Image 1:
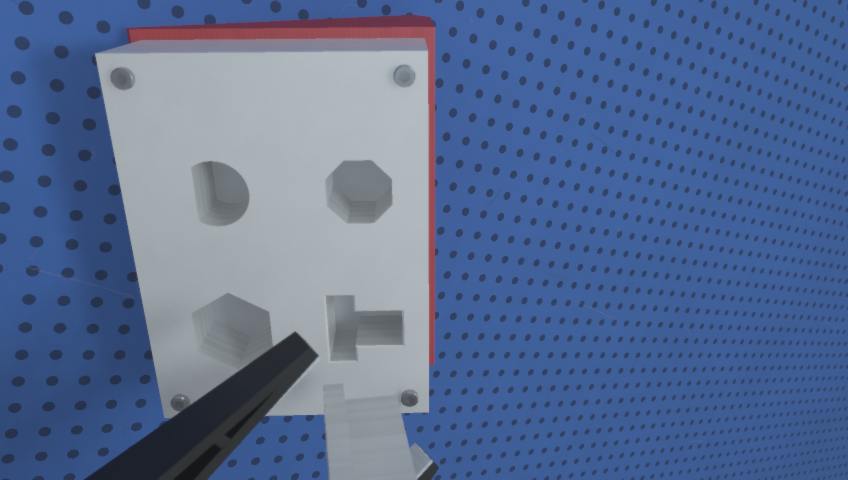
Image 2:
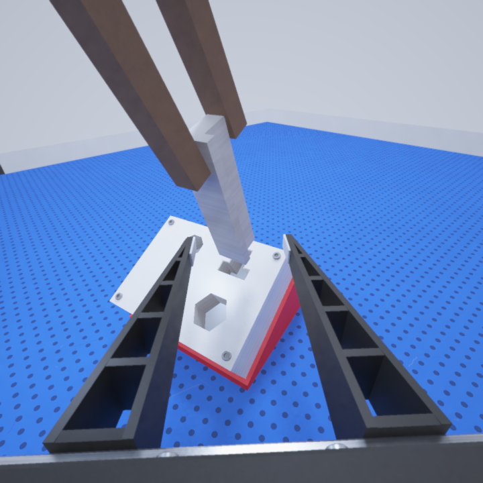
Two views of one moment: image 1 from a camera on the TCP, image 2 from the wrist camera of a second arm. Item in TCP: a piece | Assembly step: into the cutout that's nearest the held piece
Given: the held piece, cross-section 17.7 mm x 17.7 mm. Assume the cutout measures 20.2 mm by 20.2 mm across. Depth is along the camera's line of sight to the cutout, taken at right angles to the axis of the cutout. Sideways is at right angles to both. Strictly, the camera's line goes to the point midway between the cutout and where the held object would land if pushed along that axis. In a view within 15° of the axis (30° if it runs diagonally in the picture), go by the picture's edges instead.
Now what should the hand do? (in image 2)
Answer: Tilt the piece's tail end 8° left and 4° toward the camera, pivoting on its tip. Shift the piece 5.5 mm left and 8.2 mm away from the camera. Then push it straight in.
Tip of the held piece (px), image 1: (360, 411)
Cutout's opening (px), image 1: (365, 329)
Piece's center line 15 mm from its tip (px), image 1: (367, 453)
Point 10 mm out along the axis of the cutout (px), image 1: (363, 349)
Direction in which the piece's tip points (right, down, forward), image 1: [-0.18, -0.39, 0.90]
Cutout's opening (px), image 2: (238, 261)
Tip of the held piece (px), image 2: (240, 248)
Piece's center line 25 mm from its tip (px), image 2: (230, 216)
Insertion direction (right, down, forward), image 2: [0.28, 0.53, 0.80]
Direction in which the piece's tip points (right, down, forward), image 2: [0.19, 0.64, 0.74]
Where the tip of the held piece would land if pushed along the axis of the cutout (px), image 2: (251, 266)
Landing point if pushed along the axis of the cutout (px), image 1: (365, 360)
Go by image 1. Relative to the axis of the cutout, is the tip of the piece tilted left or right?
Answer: Left
